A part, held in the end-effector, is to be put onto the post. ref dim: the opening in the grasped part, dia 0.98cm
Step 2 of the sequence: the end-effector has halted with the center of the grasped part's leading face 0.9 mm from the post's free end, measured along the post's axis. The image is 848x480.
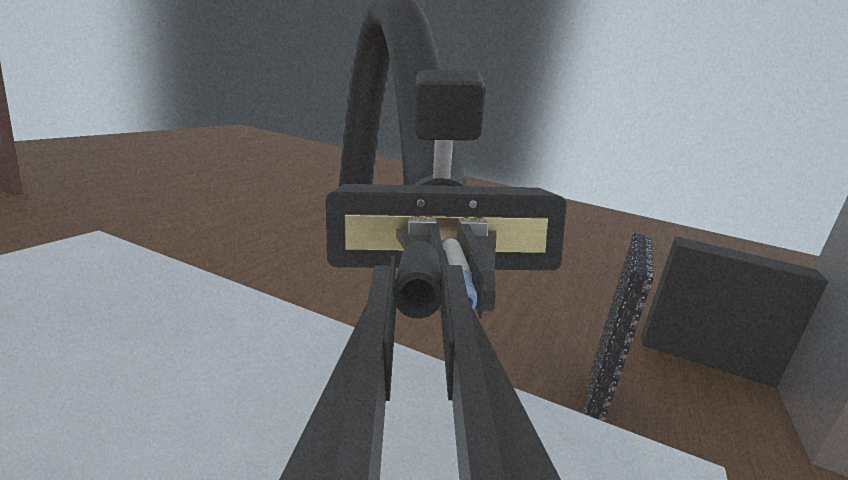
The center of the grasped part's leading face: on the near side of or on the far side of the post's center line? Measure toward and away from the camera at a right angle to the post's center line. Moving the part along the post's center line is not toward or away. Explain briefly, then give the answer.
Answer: Leading end at [420, 259], post at [467, 302]
Gap along the axis ≈ 0.9 mm
Pushed straight on, it lands at [420, 258]
Its miss has a component of 51.6 px to the near side
Scale that way ≈ 2.55 px/mm
Offset = 51.6 / 2.55 = 20.2 mm
=> Near side

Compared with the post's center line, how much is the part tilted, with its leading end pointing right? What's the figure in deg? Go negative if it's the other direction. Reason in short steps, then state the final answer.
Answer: Leading end at [420, 259]
30 mm back along its center line: [418, 284]
If it were straight, that would be at [420, 284]
The difference has a component of 2.1 px left
At about 3.26 px/mm, that's 2.1 / 3.26 = 0.6 mm
Its rear end leans asin(0.6 / 30) = 1° that way, so its leading end points right
=> 1

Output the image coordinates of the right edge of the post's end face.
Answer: [476, 300]

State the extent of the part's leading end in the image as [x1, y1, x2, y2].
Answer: [401, 241, 438, 277]

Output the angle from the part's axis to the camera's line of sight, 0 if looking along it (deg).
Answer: 15

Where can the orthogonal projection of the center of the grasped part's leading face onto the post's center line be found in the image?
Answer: [467, 303]
